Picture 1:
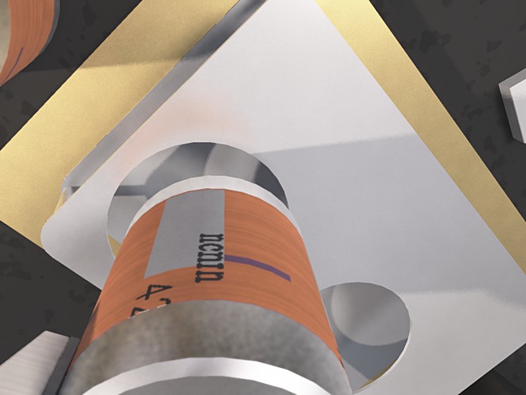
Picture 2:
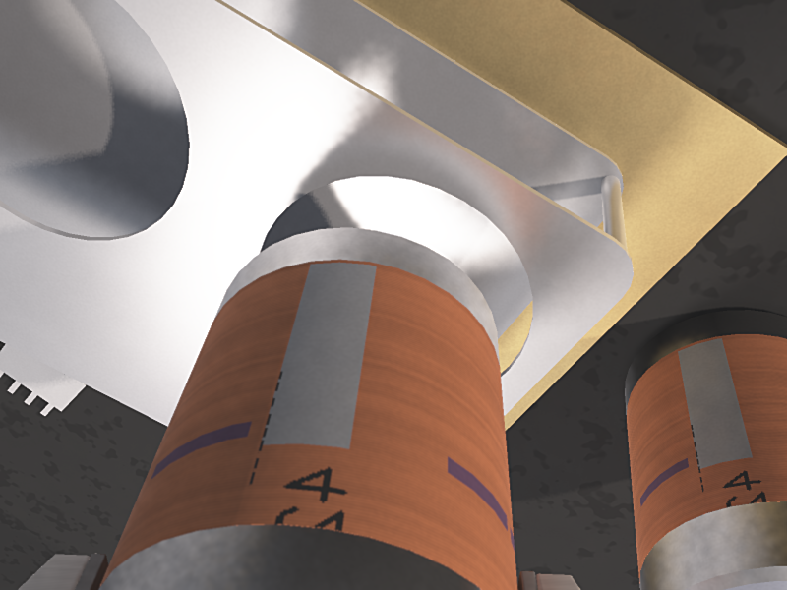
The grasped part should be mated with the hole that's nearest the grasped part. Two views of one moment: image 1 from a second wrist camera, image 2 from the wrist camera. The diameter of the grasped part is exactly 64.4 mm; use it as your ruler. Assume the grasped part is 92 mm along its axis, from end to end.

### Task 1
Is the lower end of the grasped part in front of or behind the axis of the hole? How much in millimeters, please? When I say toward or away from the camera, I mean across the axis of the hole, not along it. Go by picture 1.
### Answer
behind, 3.0 mm

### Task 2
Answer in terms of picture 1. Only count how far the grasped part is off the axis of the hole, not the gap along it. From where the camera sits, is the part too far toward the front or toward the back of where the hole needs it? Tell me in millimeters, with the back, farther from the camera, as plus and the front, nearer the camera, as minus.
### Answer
+3.0 mm

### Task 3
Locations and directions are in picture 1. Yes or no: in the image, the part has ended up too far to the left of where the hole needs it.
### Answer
No

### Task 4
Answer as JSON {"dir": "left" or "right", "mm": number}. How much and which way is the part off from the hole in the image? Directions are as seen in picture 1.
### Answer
{"dir": "right", "mm": 3.1}

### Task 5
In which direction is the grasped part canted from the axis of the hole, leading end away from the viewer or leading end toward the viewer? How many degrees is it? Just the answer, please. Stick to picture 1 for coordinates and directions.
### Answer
away, 4°

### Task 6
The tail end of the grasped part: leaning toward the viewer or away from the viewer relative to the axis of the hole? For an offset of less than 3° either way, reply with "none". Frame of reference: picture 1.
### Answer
toward
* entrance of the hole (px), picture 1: [201, 228]
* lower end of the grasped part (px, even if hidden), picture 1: [215, 257]
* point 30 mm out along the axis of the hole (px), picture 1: [208, 271]
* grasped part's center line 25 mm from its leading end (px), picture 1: [213, 297]
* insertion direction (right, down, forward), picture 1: [-0.19, -0.42, 0.89]
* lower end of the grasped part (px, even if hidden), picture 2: [357, 342]
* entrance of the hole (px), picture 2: [390, 304]
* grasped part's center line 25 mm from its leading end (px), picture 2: [345, 420]
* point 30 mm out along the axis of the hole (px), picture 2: [362, 384]
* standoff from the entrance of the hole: 17.7 mm
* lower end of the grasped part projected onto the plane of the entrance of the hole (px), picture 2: [374, 297]
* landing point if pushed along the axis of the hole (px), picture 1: [210, 233]
